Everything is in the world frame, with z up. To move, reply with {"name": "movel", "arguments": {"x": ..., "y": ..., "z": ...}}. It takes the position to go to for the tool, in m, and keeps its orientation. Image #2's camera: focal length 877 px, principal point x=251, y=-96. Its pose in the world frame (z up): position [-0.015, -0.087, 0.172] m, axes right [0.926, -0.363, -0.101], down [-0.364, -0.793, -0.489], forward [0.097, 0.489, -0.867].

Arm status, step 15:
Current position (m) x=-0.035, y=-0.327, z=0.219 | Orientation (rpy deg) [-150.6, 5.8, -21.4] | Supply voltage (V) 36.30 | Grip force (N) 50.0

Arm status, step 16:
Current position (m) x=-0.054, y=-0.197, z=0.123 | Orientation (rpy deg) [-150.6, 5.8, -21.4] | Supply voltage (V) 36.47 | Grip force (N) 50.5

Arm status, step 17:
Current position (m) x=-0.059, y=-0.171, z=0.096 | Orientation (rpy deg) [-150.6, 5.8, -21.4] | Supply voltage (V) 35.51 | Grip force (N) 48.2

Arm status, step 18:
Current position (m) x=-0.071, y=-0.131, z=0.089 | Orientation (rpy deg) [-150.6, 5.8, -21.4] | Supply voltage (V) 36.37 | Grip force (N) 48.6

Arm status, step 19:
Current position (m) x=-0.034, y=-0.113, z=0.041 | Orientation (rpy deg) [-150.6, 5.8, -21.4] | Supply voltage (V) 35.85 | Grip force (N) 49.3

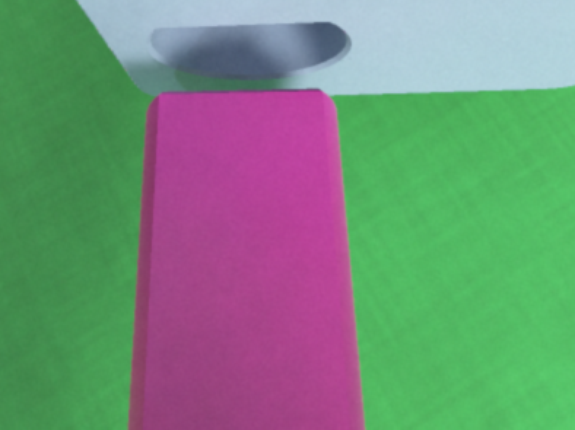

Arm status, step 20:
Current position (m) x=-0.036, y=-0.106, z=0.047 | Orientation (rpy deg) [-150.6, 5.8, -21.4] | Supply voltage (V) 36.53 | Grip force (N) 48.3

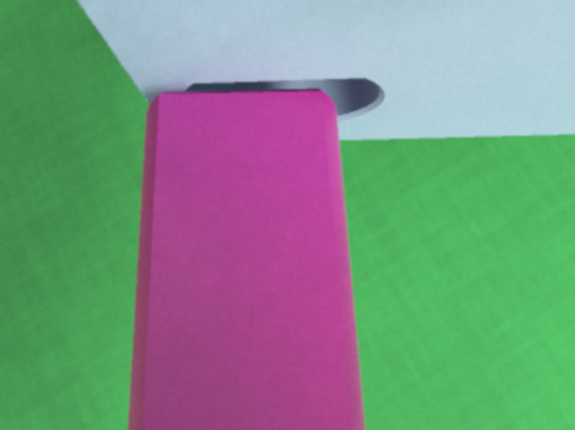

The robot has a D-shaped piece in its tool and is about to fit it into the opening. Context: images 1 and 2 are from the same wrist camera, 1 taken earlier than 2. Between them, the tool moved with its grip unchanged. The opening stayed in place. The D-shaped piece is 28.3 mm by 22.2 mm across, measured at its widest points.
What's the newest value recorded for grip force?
48.3 N
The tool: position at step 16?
x=-0.054, y=-0.197, z=0.123
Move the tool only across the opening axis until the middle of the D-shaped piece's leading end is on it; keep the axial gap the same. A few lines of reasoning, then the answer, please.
Now at x=-0.036, y=-0.106, z=0.047
Move by x=0.006, y=-0.002, z=0.001
x: -0.036 + 0.006 = -0.030
y: -0.106 - 0.002 = -0.108
z: 0.047 + 0.001 = 0.048
So: {"name": "movel", "arguments": {"x": -0.030, "y": -0.108, "z": 0.048}}
